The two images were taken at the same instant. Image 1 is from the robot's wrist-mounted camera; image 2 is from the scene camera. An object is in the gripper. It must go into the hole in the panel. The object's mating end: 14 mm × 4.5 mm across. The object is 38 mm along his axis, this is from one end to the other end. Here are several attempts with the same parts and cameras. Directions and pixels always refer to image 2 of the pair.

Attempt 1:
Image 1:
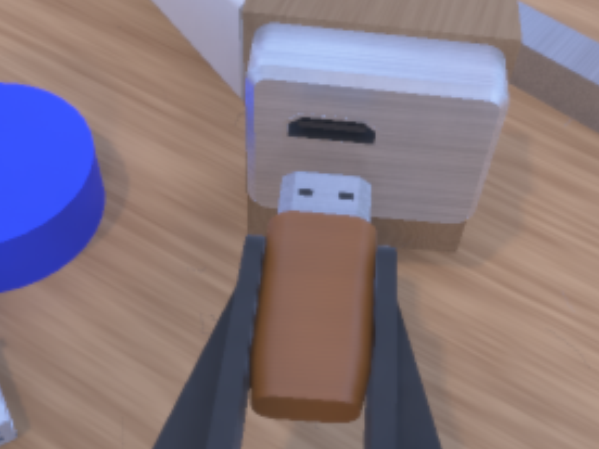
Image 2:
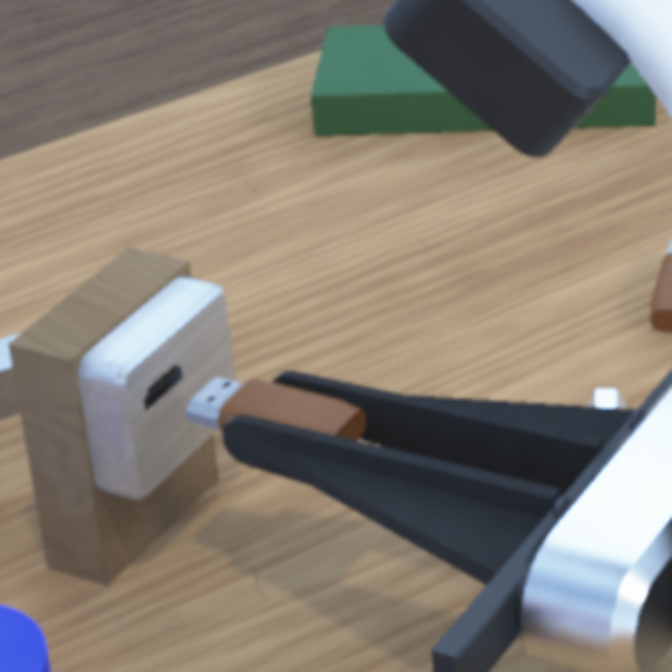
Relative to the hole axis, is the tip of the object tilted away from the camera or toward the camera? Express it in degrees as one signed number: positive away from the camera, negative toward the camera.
0
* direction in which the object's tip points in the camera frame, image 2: [-0.89, -0.18, 0.42]

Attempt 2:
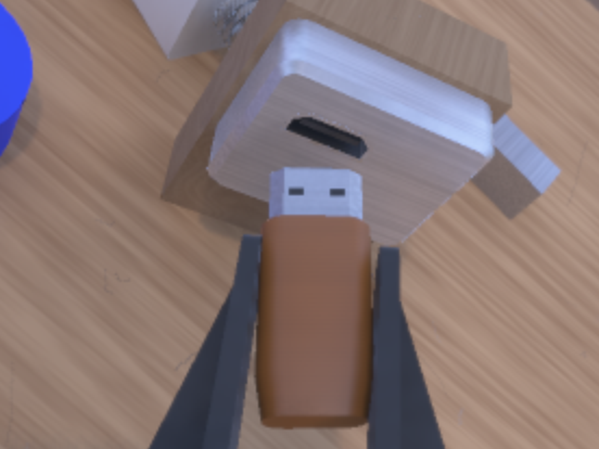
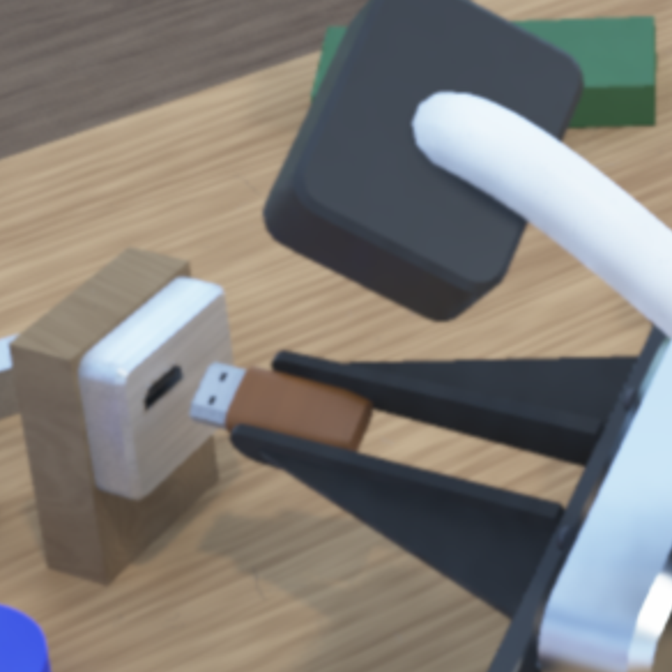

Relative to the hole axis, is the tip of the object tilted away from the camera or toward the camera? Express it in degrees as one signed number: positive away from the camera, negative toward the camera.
-10
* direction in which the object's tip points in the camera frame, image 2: [-0.94, -0.21, 0.25]

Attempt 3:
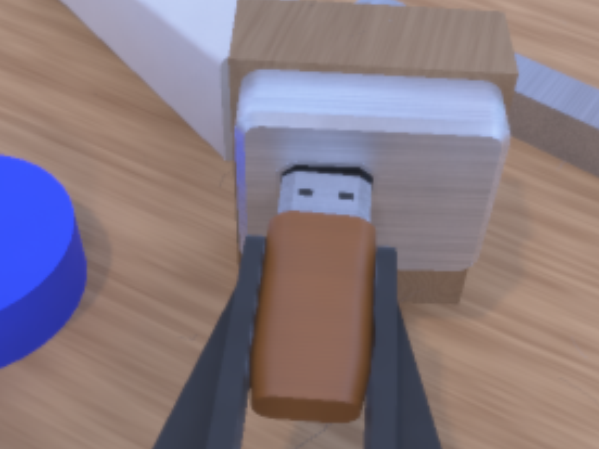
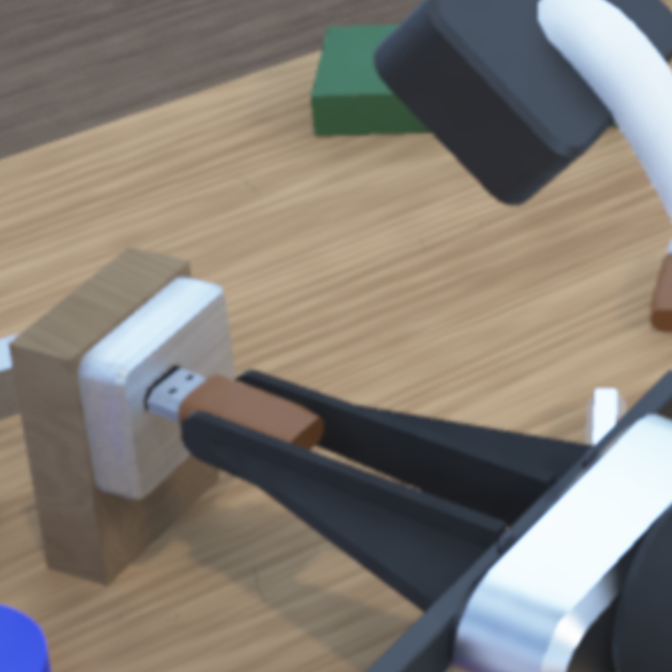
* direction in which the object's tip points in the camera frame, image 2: [-0.87, -0.28, 0.42]
